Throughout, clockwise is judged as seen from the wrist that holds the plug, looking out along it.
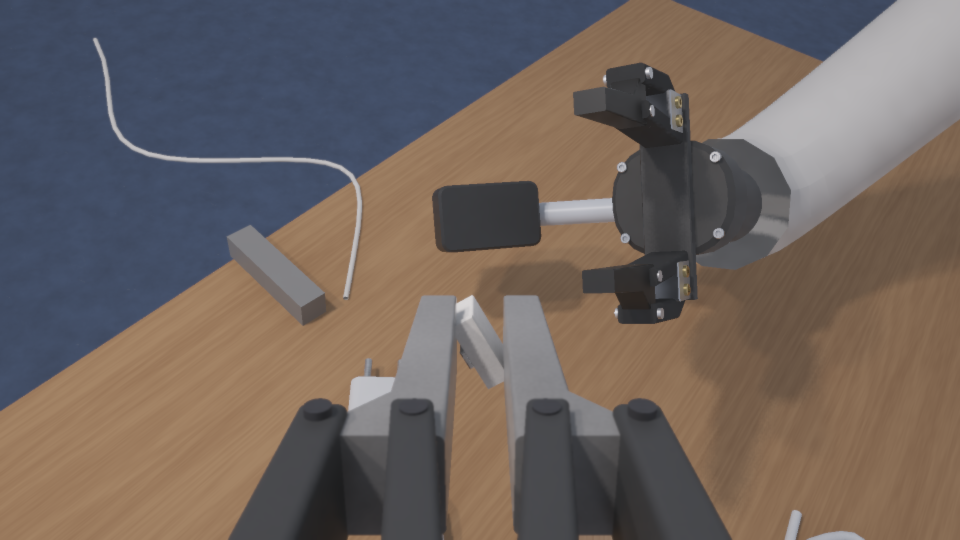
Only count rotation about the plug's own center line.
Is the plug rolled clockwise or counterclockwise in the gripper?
counterclockwise
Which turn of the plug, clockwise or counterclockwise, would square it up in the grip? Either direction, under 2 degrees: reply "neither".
clockwise
